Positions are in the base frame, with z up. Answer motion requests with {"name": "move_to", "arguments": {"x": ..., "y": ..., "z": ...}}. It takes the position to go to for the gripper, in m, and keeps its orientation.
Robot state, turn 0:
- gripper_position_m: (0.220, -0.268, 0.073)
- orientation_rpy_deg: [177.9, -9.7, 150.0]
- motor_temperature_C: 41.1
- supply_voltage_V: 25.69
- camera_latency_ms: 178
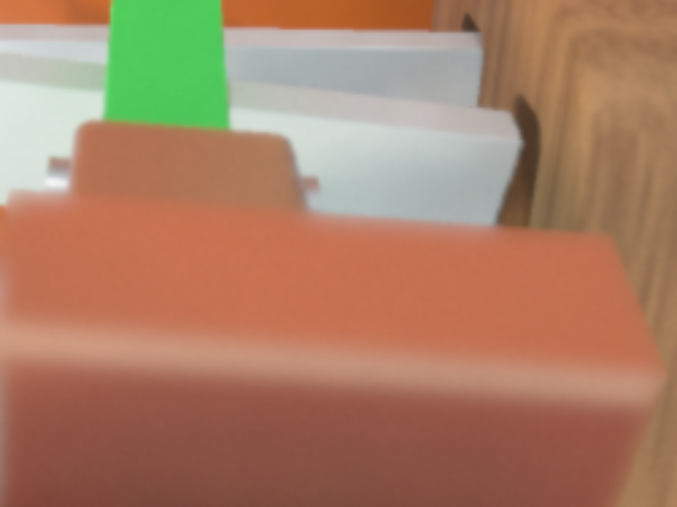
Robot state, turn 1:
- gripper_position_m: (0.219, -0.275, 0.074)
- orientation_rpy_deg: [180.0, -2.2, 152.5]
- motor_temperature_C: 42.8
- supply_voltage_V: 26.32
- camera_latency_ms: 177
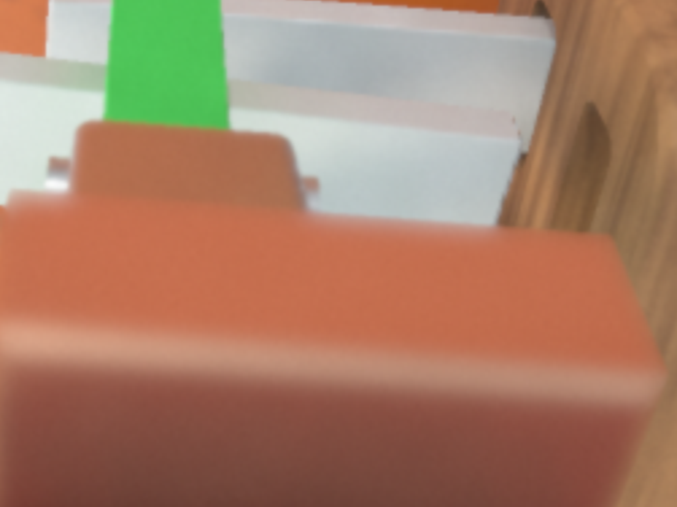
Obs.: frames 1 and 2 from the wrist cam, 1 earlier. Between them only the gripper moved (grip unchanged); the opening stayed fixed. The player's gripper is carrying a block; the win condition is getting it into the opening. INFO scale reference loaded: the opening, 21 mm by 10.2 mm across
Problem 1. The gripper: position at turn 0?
(0.220, -0.268, 0.073)
